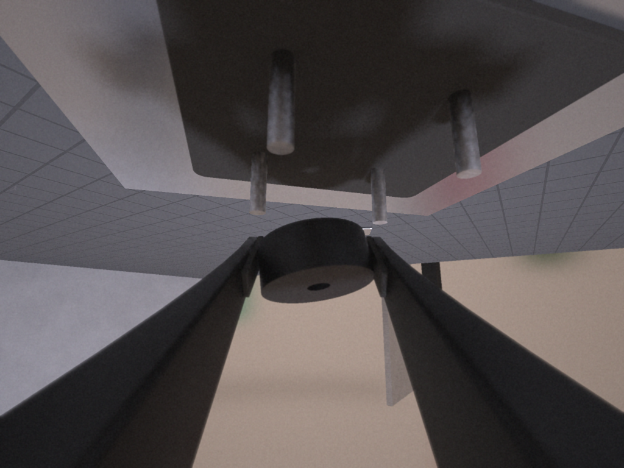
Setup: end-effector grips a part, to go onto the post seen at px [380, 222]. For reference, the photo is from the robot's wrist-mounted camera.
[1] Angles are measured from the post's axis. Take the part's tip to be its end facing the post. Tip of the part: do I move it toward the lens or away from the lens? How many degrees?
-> Toward the lens, 12°

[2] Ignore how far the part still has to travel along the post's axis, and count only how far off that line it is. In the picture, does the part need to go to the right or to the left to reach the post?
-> It needs to go to the right.

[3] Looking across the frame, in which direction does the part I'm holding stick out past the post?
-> To the left.

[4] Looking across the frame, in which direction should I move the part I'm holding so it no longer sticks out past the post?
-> To the right.

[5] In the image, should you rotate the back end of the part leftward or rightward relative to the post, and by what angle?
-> Leftward, 10°

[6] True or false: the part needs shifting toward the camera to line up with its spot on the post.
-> False

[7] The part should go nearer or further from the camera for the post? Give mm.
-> Further, 25.0 mm.
